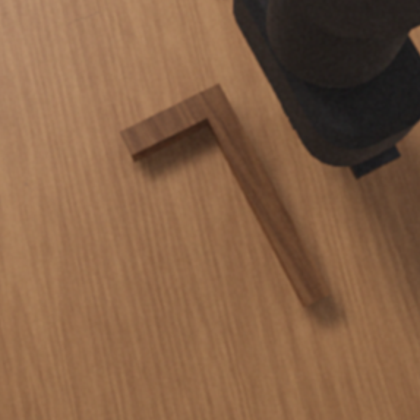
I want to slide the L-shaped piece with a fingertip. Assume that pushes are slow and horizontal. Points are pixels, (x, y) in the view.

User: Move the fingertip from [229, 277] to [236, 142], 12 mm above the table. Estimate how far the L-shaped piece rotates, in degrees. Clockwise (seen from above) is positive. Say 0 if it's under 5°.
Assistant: 0
